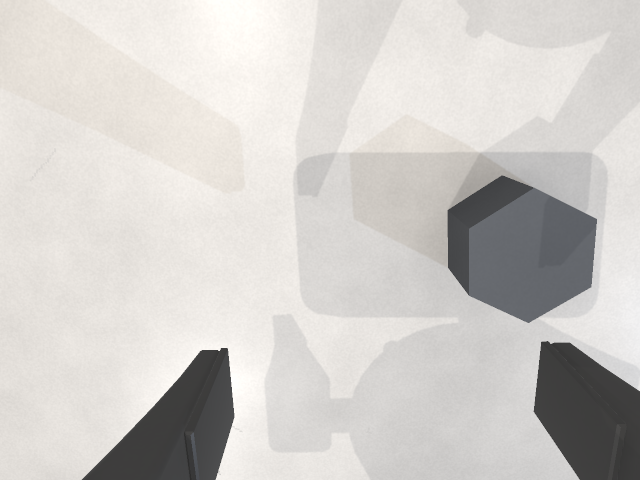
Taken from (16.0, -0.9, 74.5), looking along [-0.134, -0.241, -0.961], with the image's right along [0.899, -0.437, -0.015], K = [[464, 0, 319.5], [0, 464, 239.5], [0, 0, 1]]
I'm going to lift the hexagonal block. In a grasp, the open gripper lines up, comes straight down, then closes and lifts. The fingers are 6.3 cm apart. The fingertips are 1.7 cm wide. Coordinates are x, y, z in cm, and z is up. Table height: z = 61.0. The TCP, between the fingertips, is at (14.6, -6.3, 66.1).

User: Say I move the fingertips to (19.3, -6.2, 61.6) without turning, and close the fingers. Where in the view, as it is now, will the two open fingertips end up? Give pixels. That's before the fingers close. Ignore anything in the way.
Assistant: (401, 228) and (623, 222)

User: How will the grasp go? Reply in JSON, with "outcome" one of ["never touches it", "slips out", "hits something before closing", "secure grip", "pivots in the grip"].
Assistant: {"outcome": "secure grip"}

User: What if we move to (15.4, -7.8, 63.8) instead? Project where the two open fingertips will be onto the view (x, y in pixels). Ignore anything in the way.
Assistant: (304, 367) and (547, 362)

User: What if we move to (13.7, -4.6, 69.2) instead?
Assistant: (65, 439) and (530, 431)

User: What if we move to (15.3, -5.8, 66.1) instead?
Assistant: (248, 348) and (560, 342)

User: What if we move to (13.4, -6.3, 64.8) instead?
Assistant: (194, 373) and (461, 367)

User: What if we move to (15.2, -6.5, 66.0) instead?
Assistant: (262, 377) and (564, 371)
